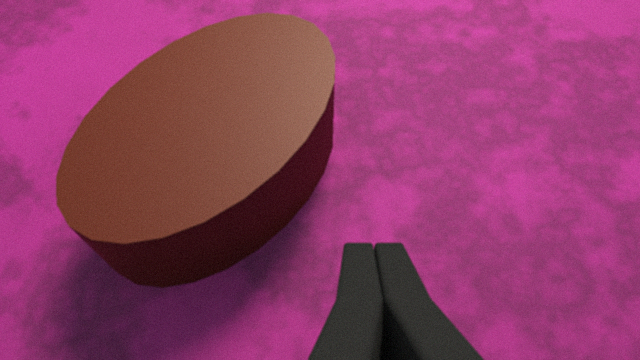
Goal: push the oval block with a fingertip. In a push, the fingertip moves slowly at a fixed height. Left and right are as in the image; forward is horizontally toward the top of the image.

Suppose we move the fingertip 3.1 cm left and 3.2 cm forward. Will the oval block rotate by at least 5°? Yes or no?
No

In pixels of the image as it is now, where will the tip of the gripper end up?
[237, 164]

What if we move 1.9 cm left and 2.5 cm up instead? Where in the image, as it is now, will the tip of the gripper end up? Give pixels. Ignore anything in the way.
[269, 247]

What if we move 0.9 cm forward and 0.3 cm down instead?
[369, 255]
